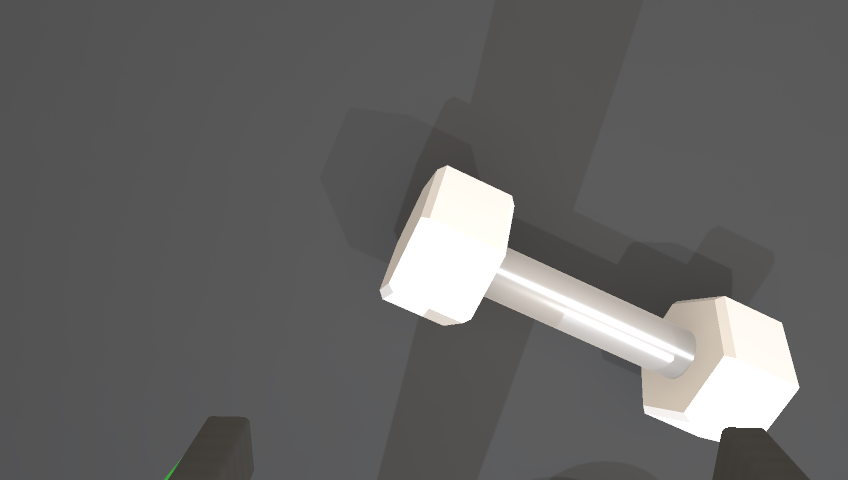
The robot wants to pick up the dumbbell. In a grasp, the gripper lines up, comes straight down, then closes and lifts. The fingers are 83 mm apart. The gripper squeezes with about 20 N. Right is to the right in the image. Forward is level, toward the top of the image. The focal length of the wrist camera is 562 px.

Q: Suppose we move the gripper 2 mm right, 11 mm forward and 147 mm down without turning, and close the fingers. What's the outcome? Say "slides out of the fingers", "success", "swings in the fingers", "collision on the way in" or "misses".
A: slides out of the fingers
